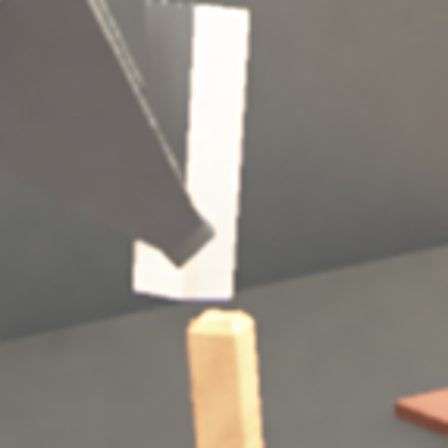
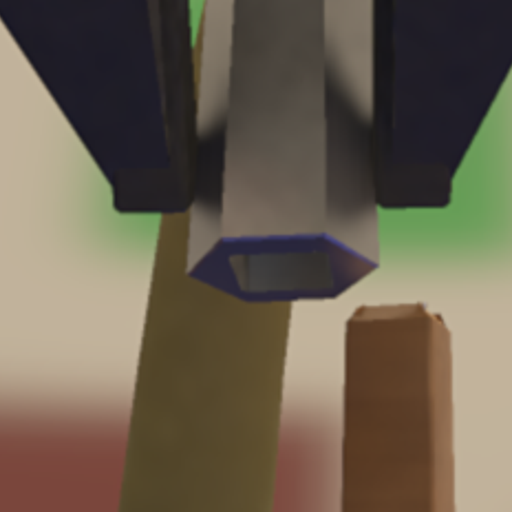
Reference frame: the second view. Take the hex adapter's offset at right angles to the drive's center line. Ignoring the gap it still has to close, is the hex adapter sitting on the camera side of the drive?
Yes
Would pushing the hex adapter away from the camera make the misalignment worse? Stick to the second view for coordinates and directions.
No
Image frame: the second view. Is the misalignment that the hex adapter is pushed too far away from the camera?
No
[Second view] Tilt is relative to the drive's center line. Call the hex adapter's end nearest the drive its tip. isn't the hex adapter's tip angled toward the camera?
yes
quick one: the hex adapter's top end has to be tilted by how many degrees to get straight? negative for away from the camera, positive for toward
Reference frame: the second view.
+8°
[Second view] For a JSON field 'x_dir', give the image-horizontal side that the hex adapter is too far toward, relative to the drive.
left
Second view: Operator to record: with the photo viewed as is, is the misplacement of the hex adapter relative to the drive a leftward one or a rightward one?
Leftward
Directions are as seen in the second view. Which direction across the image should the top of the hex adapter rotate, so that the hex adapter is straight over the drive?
Right
